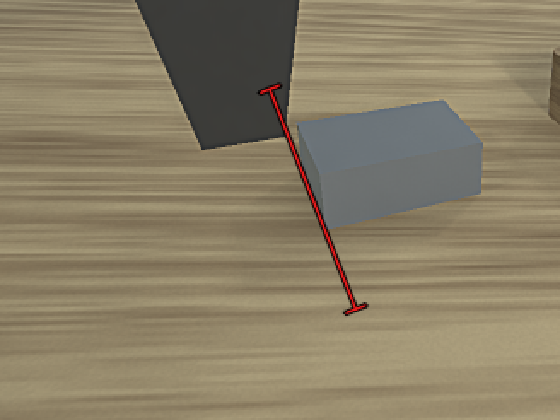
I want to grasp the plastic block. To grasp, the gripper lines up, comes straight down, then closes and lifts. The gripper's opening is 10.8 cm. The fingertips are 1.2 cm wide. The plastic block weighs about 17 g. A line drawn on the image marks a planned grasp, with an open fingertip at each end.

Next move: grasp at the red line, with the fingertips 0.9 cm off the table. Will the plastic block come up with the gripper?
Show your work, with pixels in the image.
Open fingertips: [269, 89] and [355, 309]
Way in: clear.
The fingers overlap it by 0.7 cm from their tips.
Width at the pads: 2.7 cm
Once gripped, the pads press on it head-on.
Weight: about 17 g
Center of mass: [390, 158], 2.0 cm horizontally from the middle of where it's gripped
The pads can hold that.
Answer: Yes
